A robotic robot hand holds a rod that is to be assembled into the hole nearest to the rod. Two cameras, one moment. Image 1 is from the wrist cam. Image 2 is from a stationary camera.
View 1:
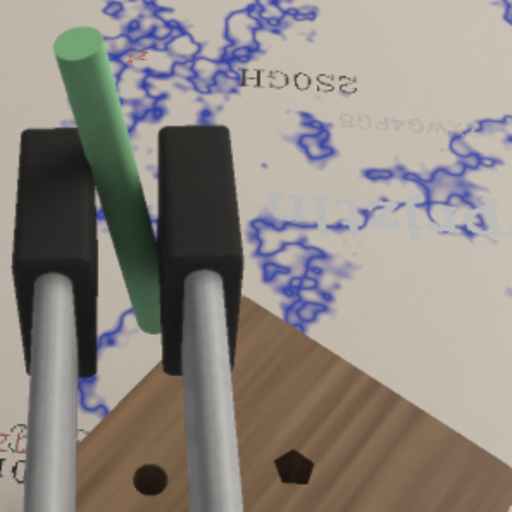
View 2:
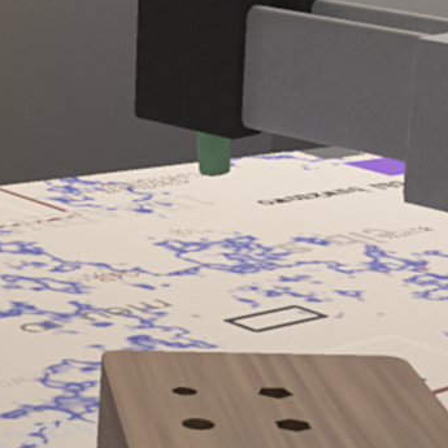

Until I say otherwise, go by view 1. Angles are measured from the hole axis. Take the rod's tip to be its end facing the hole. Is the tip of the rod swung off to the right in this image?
Yes.
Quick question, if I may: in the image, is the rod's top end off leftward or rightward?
It is off 12° leftward.
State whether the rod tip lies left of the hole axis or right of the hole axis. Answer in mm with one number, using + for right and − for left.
-0.8
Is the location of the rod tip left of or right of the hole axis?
left
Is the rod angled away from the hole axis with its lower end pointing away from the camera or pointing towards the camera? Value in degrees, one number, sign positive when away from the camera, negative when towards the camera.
+1
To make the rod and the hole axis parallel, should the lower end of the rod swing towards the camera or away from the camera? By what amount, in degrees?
towards, 1°
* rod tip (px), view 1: (156, 318)
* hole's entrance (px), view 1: (149, 479)
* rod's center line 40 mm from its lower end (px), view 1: (87, 78)
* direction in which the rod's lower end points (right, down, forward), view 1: [0.18, 0.66, 0.73]
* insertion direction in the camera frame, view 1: [-0.03, 0.67, 0.74]
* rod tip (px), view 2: (214, 170)
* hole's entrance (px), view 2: (198, 424)
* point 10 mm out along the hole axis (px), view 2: (202, 364)
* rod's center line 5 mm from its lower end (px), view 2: (212, 139)
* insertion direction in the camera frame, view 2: [-0.08, 0.96, 0.28]
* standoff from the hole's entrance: 41.4 mm
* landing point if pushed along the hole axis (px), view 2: (196, 425)
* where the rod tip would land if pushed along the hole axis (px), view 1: (144, 482)
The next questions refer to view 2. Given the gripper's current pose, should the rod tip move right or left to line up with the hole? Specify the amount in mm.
right, 0.2 mm
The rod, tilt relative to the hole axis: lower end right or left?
right
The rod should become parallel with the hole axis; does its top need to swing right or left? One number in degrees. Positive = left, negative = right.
-8
